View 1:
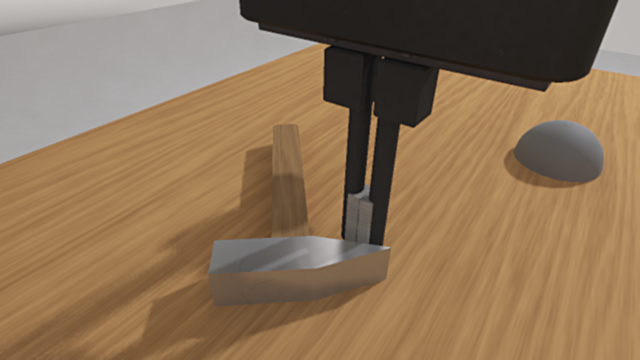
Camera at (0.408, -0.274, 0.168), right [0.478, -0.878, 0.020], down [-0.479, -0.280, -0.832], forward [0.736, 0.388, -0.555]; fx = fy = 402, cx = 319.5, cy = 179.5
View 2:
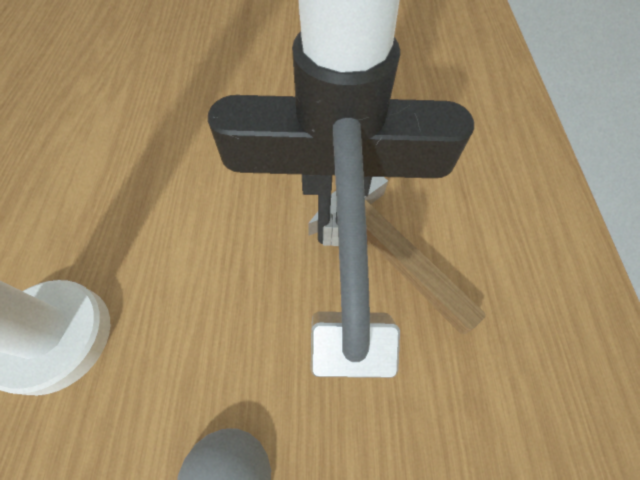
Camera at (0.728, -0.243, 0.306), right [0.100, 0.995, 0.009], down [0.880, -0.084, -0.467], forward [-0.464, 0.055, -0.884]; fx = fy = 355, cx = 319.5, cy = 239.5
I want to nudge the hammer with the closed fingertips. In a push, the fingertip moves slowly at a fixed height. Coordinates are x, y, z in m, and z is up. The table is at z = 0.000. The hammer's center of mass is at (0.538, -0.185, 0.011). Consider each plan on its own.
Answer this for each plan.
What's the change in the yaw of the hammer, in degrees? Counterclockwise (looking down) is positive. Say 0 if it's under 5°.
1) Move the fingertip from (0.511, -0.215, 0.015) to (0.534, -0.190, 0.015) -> 0
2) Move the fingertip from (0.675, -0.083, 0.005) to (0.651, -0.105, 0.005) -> 0
